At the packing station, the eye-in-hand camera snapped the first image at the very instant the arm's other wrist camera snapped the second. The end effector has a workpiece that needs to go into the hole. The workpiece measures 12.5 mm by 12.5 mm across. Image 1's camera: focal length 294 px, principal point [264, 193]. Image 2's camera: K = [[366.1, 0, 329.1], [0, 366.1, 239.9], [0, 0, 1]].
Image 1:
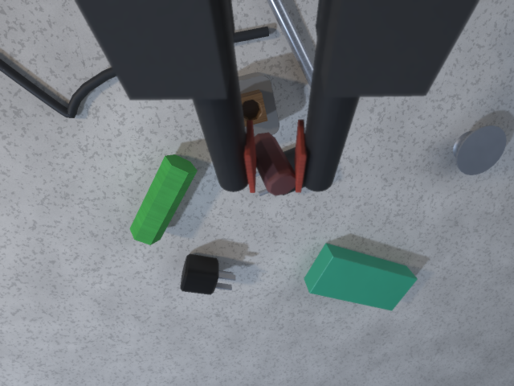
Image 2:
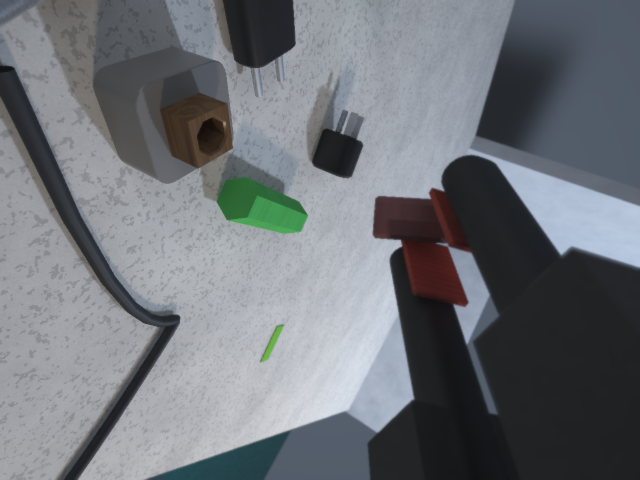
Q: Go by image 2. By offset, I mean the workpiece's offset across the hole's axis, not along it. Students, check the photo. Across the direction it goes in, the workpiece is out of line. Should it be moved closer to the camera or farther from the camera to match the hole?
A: Closer
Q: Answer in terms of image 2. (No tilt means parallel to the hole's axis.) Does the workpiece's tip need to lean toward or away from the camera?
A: It needs to lean away from the camera.
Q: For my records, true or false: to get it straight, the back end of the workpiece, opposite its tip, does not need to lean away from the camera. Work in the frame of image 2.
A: True
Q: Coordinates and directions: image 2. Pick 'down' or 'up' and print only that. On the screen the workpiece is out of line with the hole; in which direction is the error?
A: down
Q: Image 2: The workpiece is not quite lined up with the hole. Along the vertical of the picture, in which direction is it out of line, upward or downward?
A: Downward
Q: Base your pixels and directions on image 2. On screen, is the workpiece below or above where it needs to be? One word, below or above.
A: below
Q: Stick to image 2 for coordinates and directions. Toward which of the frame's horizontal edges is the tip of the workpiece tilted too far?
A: Toward the bottom edge
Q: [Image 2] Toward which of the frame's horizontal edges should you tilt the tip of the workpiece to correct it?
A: Toward the top edge
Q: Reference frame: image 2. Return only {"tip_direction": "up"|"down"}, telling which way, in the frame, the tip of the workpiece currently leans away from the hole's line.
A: {"tip_direction": "down"}
